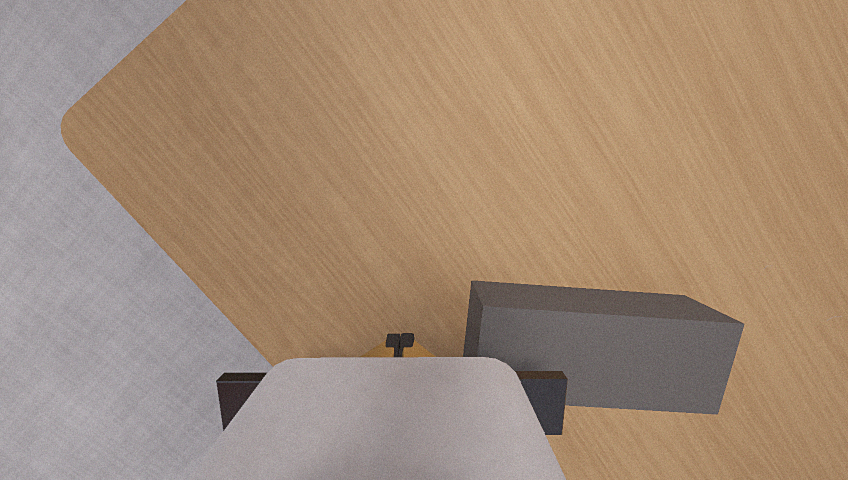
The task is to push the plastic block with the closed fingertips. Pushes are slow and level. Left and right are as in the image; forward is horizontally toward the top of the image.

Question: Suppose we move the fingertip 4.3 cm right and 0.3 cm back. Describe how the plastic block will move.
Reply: It slides along with almost no turn.

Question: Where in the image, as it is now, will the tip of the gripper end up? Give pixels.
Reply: (486, 348)

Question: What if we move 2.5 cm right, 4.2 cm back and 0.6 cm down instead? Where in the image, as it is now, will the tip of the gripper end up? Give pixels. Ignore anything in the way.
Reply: (447, 406)
